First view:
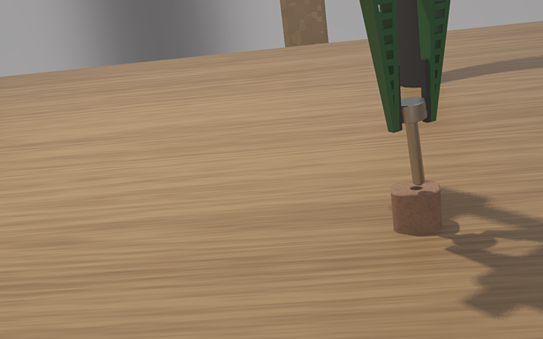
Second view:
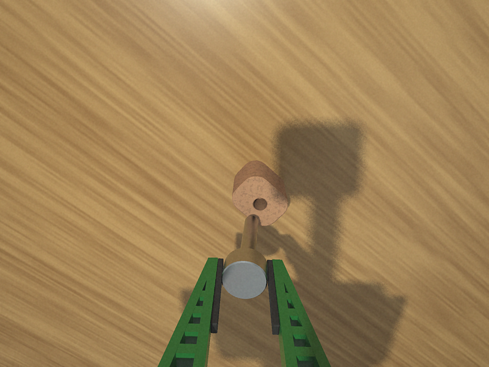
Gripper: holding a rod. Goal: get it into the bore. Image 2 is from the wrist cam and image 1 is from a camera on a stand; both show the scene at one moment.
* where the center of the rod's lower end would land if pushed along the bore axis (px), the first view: [419, 192]
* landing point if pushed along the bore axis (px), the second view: [251, 215]
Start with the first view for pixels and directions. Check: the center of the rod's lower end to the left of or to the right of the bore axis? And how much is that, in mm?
right, 1.6 mm
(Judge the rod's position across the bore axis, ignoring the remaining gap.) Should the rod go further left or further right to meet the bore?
left
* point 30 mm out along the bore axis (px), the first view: [413, 140]
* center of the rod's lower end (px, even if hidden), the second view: [251, 220]
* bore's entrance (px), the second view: [260, 204]
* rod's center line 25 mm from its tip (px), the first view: [414, 144]
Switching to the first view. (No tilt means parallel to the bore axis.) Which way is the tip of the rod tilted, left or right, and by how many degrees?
Right, 3 degrees
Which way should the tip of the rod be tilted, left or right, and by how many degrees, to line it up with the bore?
Left, 3 degrees
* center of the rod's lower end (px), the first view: [419, 183]
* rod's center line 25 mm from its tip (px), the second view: [248, 246]
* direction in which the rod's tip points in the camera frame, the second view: [0.08, -0.38, 0.92]
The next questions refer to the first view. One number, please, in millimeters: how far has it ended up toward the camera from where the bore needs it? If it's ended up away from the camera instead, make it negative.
+8.2 mm
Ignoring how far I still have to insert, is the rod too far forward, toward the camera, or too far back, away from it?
It's too far forward.
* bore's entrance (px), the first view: [416, 187]
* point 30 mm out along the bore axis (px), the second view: [261, 234]
